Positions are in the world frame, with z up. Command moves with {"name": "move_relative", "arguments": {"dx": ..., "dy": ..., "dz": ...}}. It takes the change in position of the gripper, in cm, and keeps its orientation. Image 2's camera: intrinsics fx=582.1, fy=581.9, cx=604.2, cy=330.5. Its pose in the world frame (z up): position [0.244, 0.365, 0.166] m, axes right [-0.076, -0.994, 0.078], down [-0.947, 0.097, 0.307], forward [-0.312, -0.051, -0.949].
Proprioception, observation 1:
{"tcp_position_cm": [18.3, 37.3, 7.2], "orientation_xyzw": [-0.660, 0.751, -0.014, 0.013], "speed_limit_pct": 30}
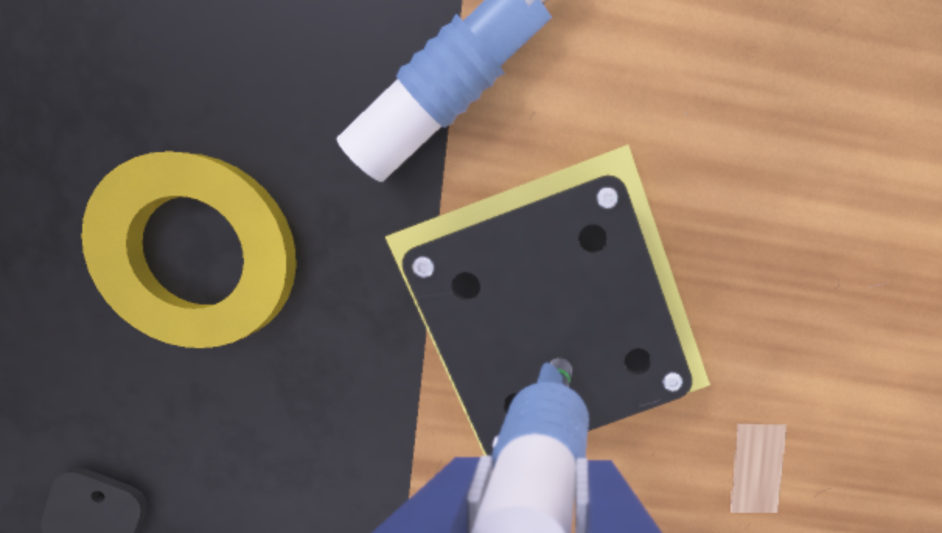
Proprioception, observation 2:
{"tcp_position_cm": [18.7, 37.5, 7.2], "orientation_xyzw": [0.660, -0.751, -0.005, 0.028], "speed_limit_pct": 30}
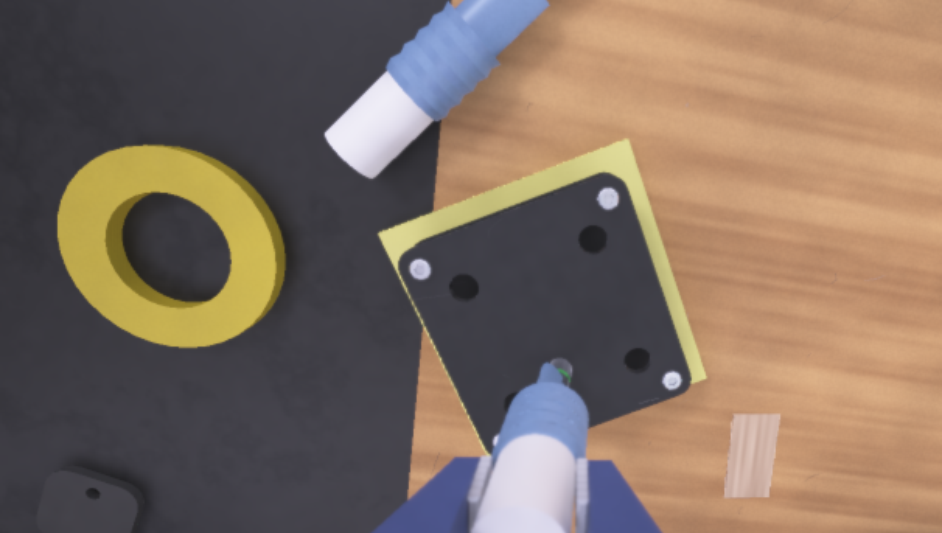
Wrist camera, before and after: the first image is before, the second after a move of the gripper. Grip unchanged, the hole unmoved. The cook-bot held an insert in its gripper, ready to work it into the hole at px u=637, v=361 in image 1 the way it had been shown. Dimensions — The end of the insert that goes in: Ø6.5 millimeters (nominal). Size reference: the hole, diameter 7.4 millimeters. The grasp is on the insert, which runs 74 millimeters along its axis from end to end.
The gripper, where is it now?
[18.7, 37.5, 7.2]
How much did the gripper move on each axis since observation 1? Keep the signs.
[0.4, 0.2, 0.0]
